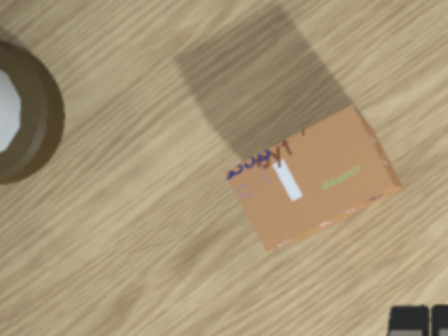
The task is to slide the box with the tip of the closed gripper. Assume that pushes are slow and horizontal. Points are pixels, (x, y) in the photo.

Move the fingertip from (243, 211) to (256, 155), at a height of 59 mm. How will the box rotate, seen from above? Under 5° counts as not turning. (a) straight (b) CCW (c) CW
c
